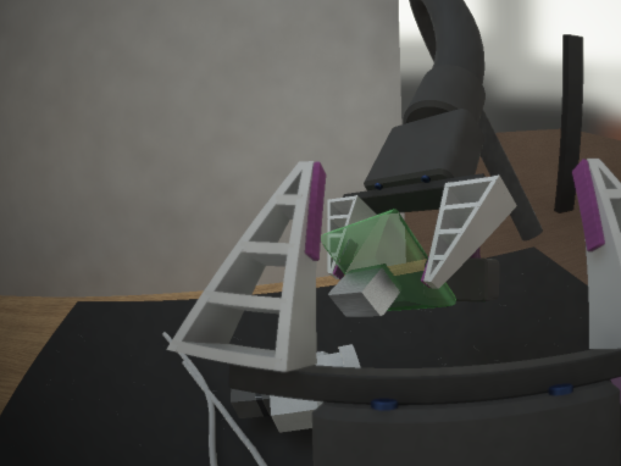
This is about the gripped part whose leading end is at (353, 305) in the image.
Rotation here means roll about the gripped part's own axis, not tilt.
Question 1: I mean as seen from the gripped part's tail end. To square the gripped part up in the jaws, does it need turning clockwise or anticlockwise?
Anticlockwise

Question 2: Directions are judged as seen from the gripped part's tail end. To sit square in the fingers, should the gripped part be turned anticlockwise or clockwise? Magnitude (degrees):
11° anticlockwise

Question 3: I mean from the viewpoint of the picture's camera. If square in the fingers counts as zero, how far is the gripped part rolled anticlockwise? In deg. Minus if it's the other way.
11

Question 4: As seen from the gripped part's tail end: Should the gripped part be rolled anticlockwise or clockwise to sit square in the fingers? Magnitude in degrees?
11° anticlockwise
